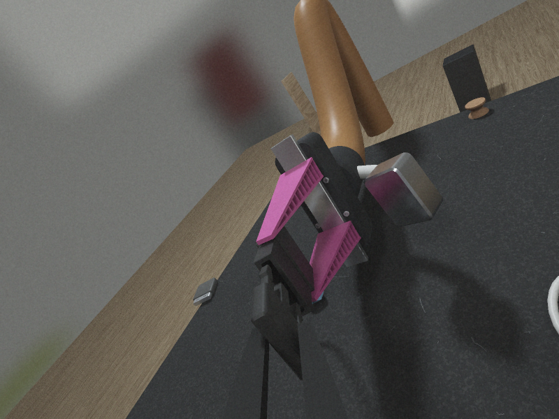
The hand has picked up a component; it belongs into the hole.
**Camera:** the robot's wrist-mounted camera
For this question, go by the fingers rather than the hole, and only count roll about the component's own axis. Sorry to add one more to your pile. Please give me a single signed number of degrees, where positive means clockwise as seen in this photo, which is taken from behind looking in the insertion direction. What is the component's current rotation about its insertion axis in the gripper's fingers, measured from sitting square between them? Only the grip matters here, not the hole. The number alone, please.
-26.2

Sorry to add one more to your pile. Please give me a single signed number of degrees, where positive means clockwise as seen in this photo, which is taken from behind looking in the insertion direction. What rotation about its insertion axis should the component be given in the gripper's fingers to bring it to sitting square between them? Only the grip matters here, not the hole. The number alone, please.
26.2

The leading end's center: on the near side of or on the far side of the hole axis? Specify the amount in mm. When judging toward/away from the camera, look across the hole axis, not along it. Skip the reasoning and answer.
2.6 mm to the near side

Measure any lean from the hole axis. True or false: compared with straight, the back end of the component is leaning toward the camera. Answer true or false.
false

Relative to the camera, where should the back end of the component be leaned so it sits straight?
Toward the camera

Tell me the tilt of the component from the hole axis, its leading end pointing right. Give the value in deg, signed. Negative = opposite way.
-6.7

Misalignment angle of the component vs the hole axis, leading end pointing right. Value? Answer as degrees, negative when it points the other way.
-6.7

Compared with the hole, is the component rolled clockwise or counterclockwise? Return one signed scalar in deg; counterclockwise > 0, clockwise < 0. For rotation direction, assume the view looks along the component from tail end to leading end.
-0.4
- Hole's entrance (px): (283, 287)
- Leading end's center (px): (280, 288)
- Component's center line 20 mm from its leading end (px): (282, 314)
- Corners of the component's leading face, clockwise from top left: (260, 268), (267, 264), (299, 306), (292, 310)
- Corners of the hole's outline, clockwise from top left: (260, 264), (269, 259), (305, 310), (296, 314)
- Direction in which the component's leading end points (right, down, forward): [-0.04, -0.33, 0.94]
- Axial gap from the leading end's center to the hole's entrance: 4.7 mm
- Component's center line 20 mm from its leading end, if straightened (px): (277, 312)
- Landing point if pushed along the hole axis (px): (281, 283)
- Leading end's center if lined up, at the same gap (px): (282, 292)
